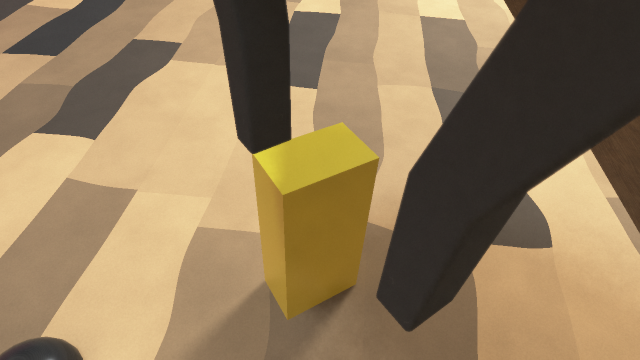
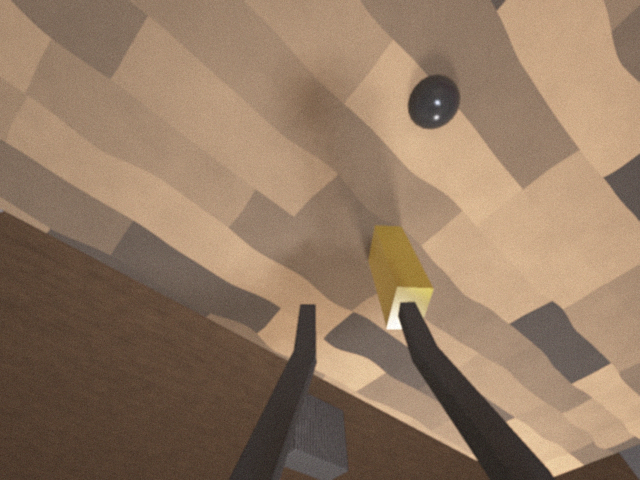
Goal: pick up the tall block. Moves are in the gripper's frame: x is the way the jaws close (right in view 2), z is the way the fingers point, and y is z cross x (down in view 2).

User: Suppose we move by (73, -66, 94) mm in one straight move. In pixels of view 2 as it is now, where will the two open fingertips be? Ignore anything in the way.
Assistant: (420, 139) and (485, 138)

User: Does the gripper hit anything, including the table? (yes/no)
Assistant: no
